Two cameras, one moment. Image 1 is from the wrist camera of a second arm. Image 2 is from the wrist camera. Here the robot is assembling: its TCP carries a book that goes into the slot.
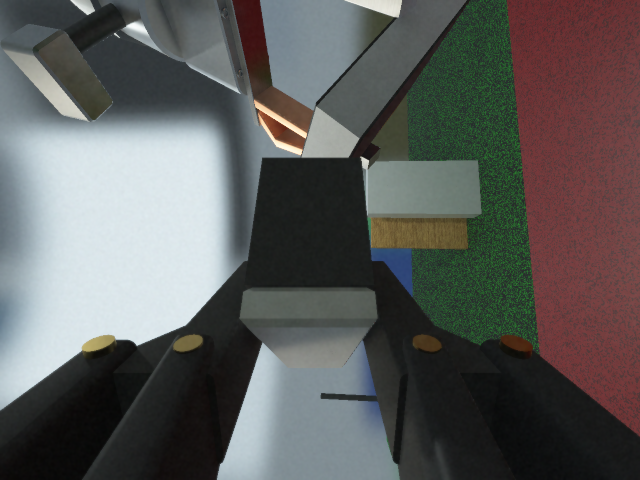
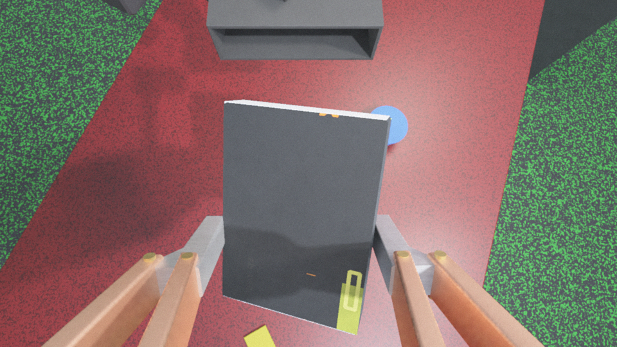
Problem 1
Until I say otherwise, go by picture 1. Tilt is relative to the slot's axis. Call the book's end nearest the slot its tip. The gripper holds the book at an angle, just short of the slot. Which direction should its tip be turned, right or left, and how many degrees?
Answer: Right, 33 degrees

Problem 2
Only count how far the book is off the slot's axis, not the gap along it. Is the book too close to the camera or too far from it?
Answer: Too far

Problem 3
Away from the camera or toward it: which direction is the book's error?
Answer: Away from the camera.

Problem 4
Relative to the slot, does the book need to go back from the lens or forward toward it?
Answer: Forward toward the lens, 5.2 mm.

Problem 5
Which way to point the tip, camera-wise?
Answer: Toward the camera.

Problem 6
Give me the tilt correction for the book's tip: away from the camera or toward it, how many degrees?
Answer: Toward the camera, 6°

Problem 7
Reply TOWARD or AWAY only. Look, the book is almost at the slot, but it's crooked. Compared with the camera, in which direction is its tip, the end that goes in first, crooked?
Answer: AWAY
